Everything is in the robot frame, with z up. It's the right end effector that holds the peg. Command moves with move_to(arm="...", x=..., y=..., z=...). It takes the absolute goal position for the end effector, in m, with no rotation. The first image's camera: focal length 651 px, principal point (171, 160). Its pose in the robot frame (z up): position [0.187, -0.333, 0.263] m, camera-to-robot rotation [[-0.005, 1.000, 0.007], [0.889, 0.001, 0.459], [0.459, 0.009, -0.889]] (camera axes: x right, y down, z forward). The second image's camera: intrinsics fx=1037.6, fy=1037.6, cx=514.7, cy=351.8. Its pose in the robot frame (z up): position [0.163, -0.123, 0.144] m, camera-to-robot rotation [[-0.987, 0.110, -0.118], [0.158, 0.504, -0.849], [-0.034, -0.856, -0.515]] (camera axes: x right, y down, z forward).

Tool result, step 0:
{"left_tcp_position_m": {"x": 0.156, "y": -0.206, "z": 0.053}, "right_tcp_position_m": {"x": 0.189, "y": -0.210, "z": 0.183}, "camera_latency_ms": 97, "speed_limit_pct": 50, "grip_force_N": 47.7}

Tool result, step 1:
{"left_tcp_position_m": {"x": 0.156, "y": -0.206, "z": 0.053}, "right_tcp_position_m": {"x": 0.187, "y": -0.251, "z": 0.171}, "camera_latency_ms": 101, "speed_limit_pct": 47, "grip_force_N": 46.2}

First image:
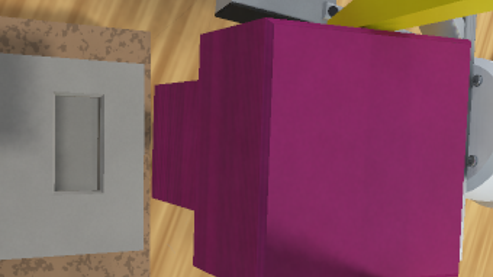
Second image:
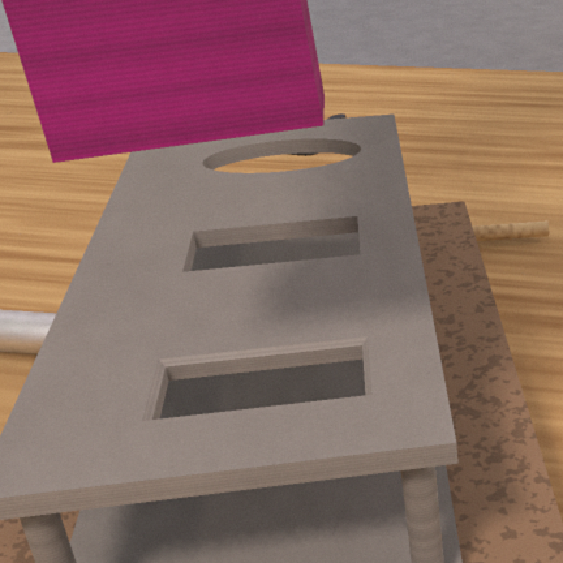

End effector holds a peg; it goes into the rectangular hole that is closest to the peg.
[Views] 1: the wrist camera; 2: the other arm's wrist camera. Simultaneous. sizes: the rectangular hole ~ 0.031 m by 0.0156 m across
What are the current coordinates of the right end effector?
{"x": 0.187, "y": -0.251, "z": 0.171}
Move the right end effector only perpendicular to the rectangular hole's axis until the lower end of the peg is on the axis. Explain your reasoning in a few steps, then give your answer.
Now at {"x": 0.187, "y": -0.251, "z": 0.171}
Move by {"x": 0.000, "y": -0.013, "z": 0.000}
x: 0.187 + 0.000 = 0.187
y: -0.251 - 0.013 = -0.264
z: 0.171 + 0.000 = 0.171
=> move_to(arm="right", x=0.187, y=-0.264, z=0.171)
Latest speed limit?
47%
